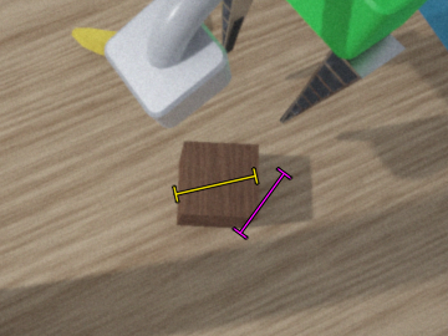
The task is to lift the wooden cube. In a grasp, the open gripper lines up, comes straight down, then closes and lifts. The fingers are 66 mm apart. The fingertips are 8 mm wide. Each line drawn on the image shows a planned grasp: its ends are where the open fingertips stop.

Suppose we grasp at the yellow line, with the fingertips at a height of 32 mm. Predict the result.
It's held firmly, and lifts cleanly.
